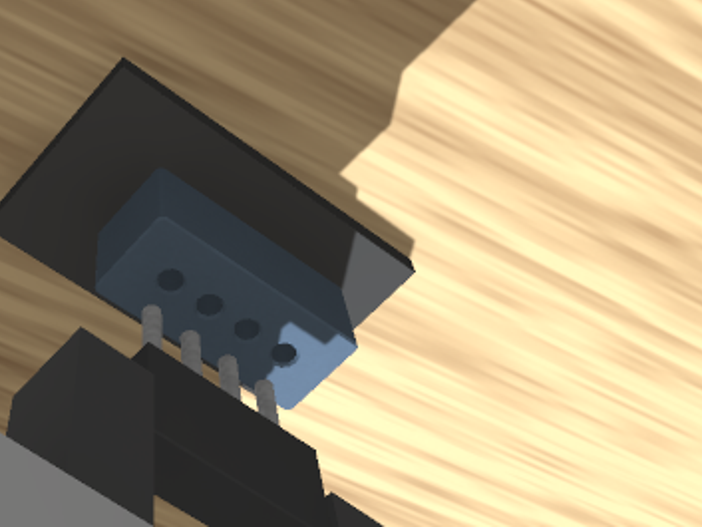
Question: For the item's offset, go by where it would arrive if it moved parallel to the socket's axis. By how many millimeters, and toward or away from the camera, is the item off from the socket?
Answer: 4.2 mm away from the camera.
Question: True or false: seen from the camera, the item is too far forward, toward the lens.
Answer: False
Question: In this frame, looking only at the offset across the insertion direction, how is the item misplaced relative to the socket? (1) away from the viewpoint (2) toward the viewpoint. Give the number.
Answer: 1
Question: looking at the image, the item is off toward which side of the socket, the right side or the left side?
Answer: the left side
